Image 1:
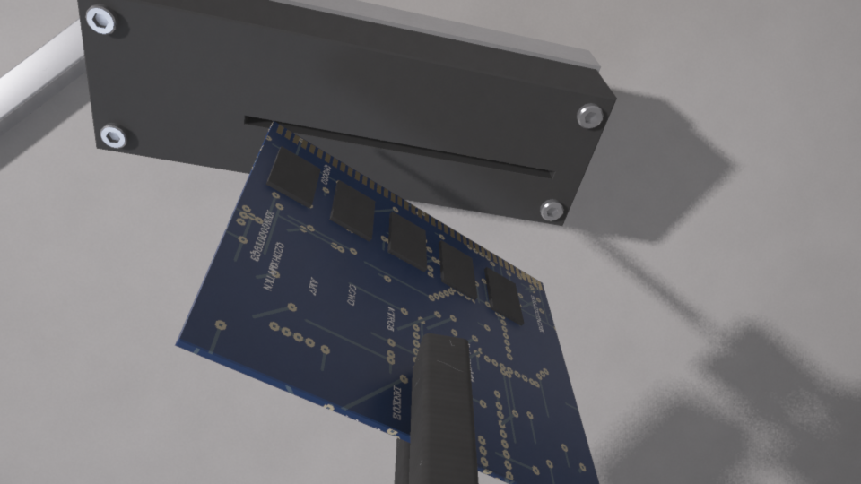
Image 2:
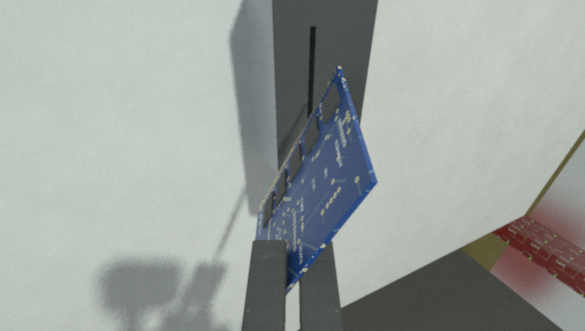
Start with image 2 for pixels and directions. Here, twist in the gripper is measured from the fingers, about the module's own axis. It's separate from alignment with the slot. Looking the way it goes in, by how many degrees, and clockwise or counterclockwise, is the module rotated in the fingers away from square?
It's rotated 24° clockwise away from square.
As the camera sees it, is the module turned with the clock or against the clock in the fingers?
with
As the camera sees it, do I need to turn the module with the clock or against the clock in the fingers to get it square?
against
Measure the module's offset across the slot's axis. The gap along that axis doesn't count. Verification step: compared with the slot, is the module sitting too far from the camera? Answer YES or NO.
YES
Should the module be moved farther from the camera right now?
No
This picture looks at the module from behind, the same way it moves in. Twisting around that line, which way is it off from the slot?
Clockwise.
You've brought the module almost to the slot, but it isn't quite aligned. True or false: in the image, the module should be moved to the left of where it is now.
False
